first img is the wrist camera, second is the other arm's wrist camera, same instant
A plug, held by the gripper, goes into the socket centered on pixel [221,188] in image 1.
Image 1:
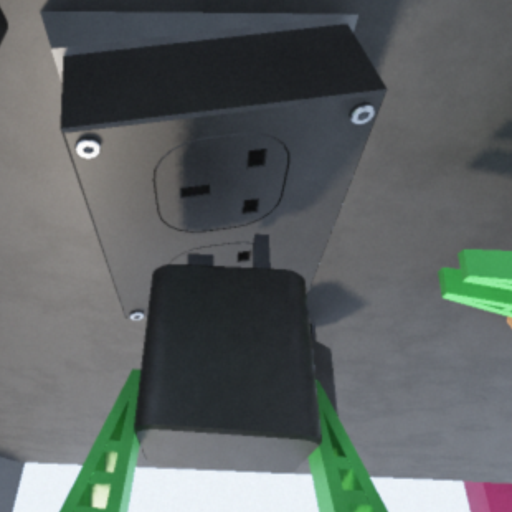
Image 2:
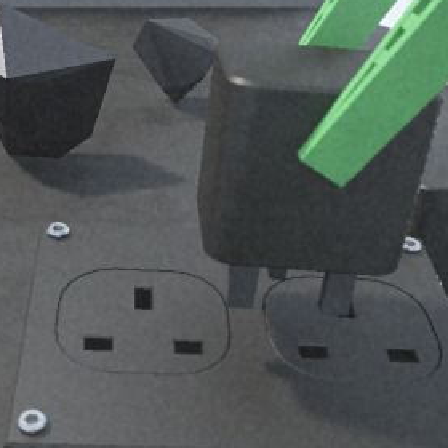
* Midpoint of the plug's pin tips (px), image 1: x=225, y=257
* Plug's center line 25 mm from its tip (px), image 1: x=224, y=336
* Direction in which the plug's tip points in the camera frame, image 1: [0.07, -0.78, 0.62]
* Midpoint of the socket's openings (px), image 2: x=350, y=325
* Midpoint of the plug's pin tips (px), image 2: x=279, y=287
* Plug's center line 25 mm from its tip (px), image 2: x=297, y=192
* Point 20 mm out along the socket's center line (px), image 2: x=369, y=264
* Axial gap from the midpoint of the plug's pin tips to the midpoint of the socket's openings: 11.5 mm
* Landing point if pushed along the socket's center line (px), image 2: x=271, y=322
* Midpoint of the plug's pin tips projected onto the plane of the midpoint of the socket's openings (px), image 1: x=218, y=227
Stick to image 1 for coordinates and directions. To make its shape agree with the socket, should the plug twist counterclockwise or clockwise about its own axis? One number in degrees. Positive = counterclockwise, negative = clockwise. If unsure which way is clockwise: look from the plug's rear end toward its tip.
1
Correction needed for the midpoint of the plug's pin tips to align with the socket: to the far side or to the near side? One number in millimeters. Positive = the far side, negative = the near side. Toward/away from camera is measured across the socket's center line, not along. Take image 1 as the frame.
-19.7
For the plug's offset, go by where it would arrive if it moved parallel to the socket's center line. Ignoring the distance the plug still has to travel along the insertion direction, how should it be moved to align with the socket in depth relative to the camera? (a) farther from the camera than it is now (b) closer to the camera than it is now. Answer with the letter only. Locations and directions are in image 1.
b
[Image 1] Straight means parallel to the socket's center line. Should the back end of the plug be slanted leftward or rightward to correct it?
It should be slanted rightward.
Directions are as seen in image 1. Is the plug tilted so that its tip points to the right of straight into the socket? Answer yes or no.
yes
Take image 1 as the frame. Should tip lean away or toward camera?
toward
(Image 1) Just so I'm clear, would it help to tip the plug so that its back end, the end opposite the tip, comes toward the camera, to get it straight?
No
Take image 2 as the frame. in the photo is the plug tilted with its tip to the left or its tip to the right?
right
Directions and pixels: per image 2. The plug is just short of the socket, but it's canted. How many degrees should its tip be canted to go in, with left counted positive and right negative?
+2°
